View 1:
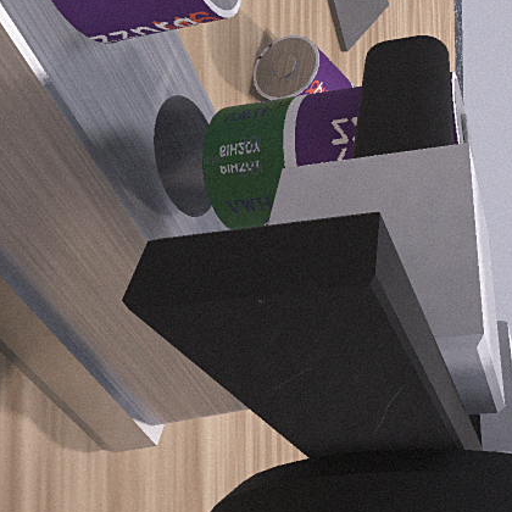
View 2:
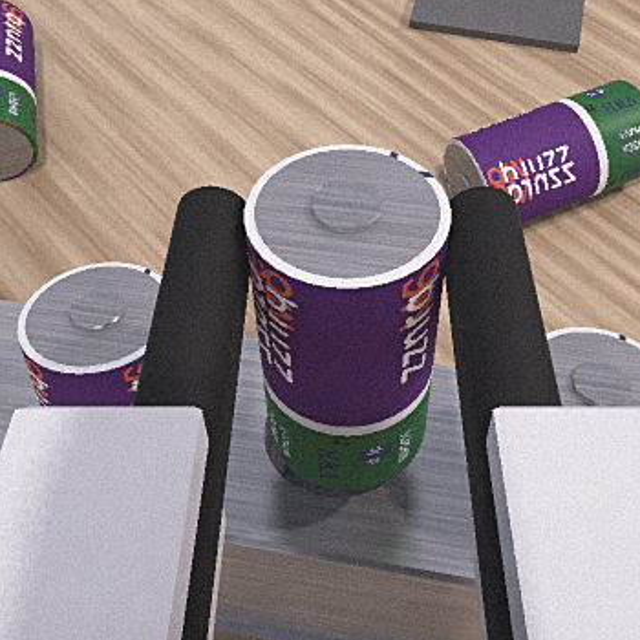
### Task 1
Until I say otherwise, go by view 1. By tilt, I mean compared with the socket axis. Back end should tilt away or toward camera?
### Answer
away

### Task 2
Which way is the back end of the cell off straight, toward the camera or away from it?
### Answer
Toward the camera, by 5°.

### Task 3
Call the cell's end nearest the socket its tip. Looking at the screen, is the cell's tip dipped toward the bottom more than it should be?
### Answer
No

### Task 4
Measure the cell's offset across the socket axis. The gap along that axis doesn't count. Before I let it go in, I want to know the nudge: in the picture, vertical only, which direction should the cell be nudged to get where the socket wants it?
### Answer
Up

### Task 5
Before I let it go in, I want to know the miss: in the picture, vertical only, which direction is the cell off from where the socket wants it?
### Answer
Down

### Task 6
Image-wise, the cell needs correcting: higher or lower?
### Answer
Higher

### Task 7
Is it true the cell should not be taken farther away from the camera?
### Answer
No

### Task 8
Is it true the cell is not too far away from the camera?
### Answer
Yes

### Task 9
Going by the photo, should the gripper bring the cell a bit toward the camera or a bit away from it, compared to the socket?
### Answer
A bit away from the camera, 3.4 mm.
